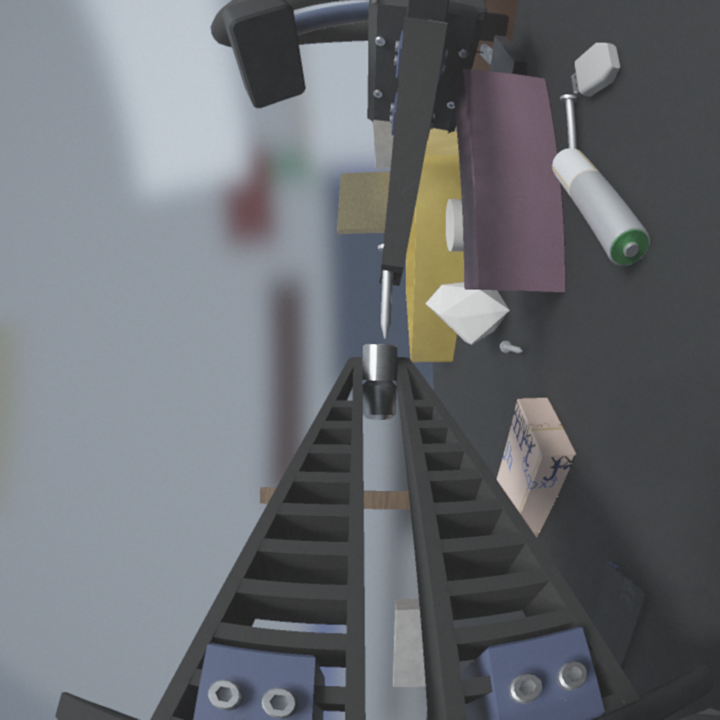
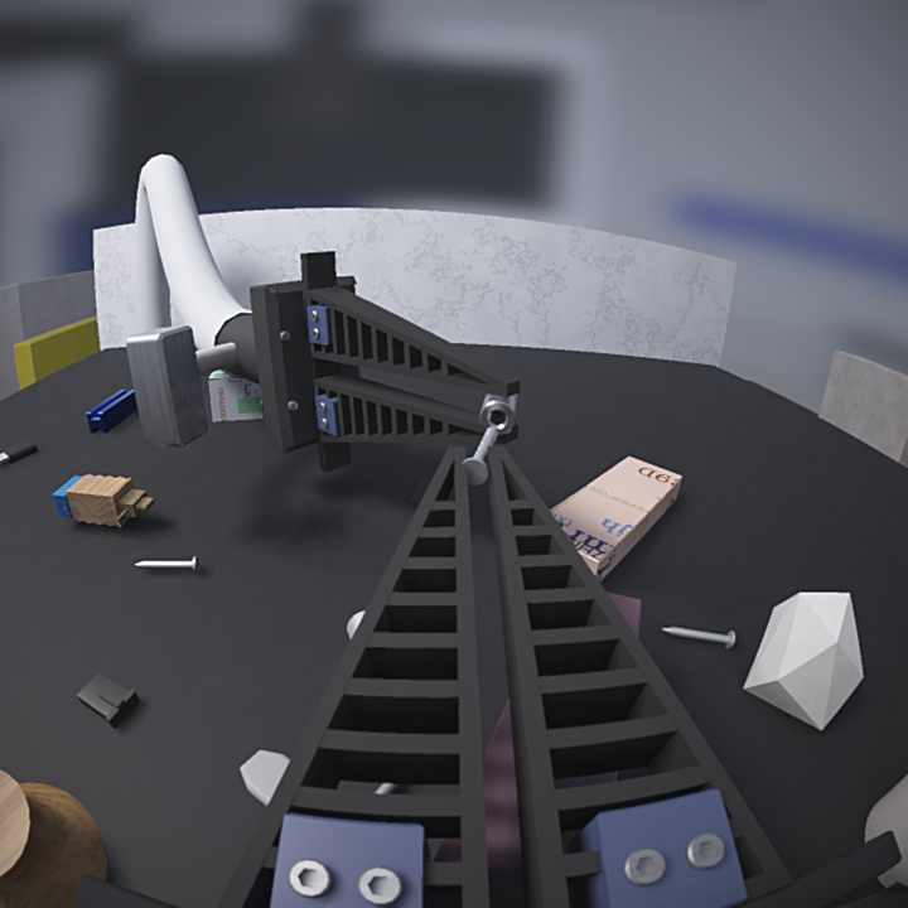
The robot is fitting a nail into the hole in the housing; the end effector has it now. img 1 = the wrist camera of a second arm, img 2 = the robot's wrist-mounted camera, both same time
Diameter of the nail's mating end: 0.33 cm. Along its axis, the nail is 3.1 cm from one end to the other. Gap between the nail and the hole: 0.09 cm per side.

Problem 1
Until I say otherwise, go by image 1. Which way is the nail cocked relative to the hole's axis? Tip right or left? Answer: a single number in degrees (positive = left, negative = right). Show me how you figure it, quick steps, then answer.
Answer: Tip at (385, 338)
20 mm back along its center line: (387, 278)
If it were straight, that would be at (386, 279)
The difference has a component of 1.4 px right
At about 3.0 px/mm, that's 1.4 / 3.0 = 0.5 mm
Its tail end leans asin(0.5 / 20) = 1° that way, so its tip points left
Answer: 1
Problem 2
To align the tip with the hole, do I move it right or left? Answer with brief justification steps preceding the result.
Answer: Tip at (385, 338), hole at (380, 345)
Gap along the axis ≈ 2.3 mm
Pushed straight in, it lands at (384, 345)
Its miss has a component of 4.5 px right
Scale that way ≈ 3.04 px/mm
Offset = 4.5 / 3.04 = 1.5 mm
Answer: Left
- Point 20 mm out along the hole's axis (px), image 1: (381, 286)
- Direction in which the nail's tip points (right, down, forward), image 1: [-0.05, 1.00, 0.05]
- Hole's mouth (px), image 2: (497, 418)
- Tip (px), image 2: (495, 426)
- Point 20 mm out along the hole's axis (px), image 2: (492, 445)
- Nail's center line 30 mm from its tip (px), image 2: (474, 471)
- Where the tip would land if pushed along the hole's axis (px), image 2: (495, 423)
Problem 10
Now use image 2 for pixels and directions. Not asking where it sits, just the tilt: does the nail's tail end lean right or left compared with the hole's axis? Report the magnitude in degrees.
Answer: Left, 6°
